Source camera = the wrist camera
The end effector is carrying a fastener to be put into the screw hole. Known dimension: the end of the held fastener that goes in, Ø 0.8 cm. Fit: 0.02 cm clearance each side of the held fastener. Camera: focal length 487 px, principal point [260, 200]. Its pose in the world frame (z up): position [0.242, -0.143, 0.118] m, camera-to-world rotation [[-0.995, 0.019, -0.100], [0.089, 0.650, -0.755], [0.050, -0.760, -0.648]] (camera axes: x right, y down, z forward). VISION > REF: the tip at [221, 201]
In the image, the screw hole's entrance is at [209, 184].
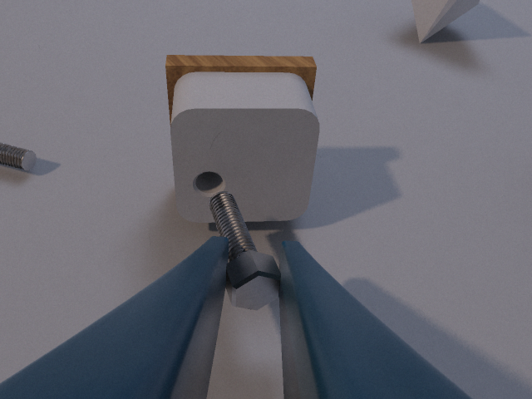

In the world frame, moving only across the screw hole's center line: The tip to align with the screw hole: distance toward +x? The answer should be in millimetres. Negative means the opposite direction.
3.5
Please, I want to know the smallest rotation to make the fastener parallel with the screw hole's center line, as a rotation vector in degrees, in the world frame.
[-3, 0, -12]
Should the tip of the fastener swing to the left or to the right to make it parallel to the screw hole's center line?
Right
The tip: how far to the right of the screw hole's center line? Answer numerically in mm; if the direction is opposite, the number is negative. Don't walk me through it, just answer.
3.5
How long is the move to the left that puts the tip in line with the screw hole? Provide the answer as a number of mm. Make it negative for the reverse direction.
3.5
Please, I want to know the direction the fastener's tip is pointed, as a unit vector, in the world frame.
[0.21, -0.98, -0.04]
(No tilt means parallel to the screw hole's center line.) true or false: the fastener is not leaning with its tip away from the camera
false
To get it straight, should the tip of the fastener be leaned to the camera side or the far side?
Lean it 2° to the camera side.
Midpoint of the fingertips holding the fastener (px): [254, 260]
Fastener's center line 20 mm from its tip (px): [239, 245]
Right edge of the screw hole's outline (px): [223, 184]
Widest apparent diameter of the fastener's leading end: 26 px
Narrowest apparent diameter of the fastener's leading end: 19 px
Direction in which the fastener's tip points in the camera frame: [-0.30, -0.60, 0.75]
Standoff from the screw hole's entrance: 7.8 mm
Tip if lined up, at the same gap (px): [209, 200]
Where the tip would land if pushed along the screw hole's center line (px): [220, 184]
